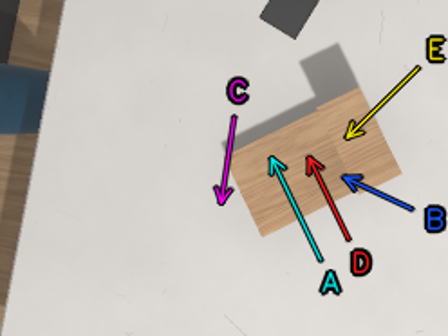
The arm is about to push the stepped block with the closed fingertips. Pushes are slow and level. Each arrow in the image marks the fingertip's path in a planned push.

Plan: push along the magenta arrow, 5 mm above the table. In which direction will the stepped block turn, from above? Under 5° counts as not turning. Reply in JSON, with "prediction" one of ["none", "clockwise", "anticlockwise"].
{"prediction": "anticlockwise"}

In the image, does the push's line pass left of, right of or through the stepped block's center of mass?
Left of it

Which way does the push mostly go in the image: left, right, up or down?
down
